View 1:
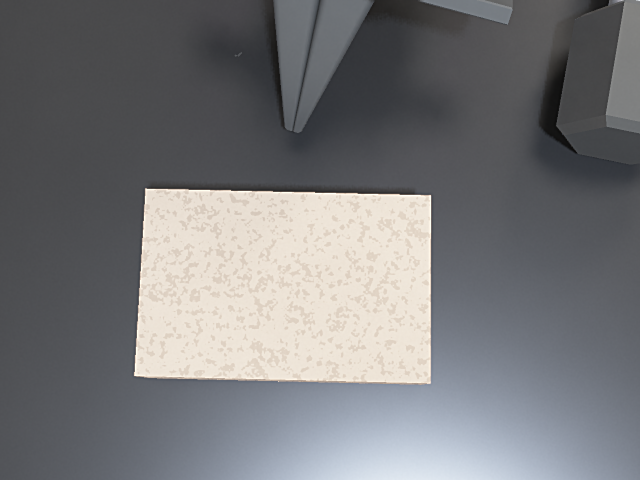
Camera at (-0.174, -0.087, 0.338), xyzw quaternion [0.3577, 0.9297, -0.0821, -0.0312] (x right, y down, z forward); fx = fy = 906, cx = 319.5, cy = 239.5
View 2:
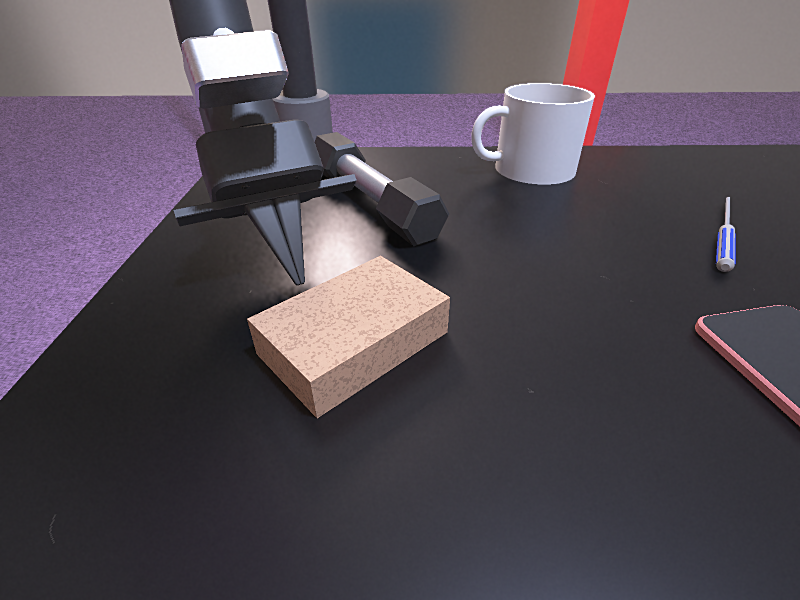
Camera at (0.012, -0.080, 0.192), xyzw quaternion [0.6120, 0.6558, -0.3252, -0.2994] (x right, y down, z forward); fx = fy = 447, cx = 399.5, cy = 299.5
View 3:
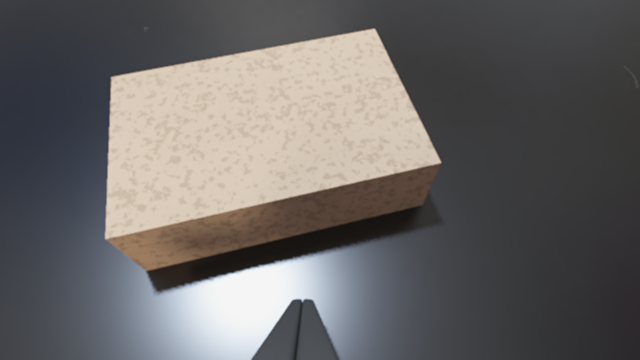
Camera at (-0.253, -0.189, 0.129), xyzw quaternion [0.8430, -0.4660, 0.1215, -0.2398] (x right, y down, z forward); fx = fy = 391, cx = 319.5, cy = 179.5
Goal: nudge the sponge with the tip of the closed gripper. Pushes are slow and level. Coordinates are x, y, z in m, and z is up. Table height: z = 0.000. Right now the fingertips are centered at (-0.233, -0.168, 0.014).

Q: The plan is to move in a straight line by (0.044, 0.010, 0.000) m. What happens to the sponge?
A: It slides, and turns counterclockwise by about 10° (seen from above).

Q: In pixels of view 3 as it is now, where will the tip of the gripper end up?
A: (348, 177)

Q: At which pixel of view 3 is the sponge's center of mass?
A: (268, 141)

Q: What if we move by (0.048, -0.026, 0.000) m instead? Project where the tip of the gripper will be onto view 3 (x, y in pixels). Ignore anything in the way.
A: (452, 218)
